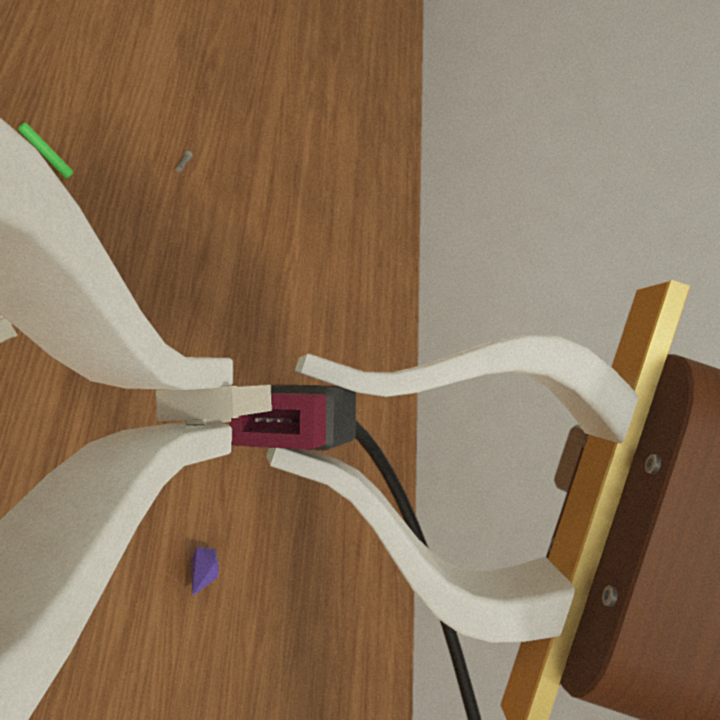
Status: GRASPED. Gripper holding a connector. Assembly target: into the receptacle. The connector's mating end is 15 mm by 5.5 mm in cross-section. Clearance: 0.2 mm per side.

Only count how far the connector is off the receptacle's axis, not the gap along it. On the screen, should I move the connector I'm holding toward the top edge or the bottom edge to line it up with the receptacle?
bottom
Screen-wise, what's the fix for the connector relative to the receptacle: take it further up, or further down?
Take it further down on the screen.
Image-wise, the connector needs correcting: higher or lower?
Lower
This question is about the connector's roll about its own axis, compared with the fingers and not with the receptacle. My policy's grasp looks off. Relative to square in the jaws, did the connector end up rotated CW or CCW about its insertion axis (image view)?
CCW
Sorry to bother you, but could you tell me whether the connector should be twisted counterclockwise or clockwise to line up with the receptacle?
Clockwise
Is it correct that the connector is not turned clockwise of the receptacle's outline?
Yes
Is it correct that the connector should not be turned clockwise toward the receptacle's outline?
No
